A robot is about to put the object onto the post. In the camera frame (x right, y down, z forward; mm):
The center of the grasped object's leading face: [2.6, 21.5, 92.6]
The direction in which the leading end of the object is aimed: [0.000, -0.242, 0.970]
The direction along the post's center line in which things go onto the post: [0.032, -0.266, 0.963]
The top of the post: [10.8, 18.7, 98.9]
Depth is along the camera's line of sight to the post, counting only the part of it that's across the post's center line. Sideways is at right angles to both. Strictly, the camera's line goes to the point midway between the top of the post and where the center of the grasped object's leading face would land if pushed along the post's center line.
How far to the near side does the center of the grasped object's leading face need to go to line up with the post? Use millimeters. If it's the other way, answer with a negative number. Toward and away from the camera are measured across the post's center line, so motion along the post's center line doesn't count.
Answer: 0

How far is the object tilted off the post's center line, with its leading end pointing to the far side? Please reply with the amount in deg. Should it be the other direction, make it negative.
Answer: 1

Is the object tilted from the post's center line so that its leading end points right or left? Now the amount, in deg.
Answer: 2° left

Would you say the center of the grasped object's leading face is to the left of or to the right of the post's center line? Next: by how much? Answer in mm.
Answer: 8 mm left
